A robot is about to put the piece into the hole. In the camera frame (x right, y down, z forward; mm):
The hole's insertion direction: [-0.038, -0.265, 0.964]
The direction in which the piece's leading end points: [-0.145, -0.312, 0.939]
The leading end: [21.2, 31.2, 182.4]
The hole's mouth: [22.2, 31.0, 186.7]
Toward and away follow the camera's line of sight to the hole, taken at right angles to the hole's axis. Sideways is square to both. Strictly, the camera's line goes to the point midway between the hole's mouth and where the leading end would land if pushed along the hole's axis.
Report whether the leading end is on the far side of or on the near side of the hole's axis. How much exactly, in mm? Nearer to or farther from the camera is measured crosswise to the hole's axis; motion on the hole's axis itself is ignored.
Near side, 1.4 mm
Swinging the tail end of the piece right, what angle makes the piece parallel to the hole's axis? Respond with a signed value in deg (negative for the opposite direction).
-5
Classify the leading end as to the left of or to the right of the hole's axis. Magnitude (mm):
Left, 0.7 mm
